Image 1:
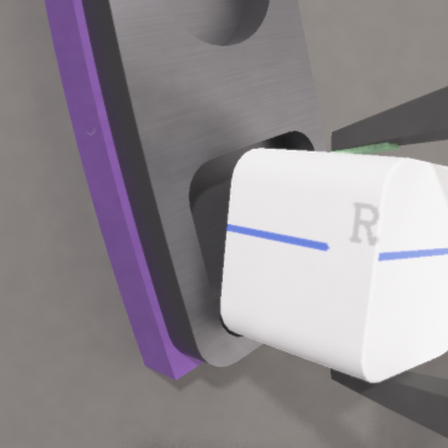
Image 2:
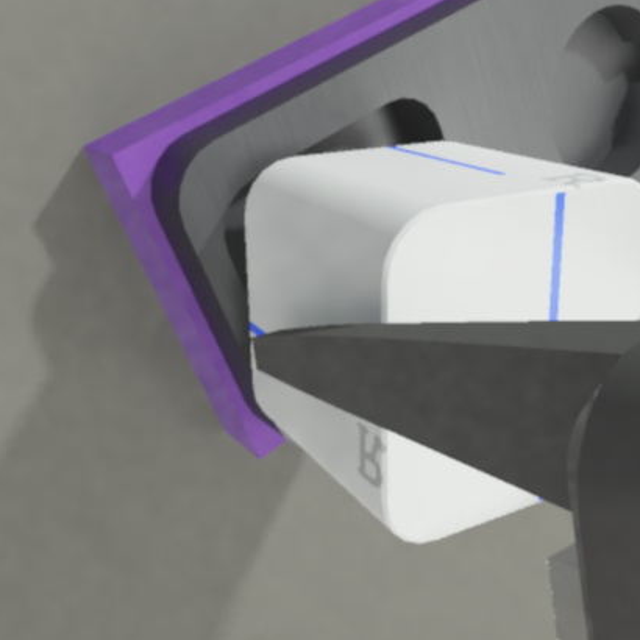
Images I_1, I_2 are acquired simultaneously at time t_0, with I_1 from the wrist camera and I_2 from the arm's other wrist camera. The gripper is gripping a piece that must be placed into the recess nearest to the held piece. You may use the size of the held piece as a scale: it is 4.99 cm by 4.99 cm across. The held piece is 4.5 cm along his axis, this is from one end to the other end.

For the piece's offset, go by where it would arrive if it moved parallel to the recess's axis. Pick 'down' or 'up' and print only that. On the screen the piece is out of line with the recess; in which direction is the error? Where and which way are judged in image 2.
down

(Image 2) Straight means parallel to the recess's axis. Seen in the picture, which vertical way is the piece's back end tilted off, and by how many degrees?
Down, 3°

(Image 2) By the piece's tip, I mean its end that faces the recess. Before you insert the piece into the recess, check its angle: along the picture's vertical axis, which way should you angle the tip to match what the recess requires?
Down

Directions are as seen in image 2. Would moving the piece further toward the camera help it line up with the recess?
No

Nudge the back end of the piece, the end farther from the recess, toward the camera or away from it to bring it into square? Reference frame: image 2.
Away from it

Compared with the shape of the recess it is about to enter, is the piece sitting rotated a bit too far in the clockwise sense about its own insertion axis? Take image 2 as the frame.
Yes

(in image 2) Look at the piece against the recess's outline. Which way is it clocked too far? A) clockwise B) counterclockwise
A

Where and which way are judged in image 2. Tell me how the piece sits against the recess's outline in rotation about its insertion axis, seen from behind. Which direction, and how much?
Clockwise, 21 degrees
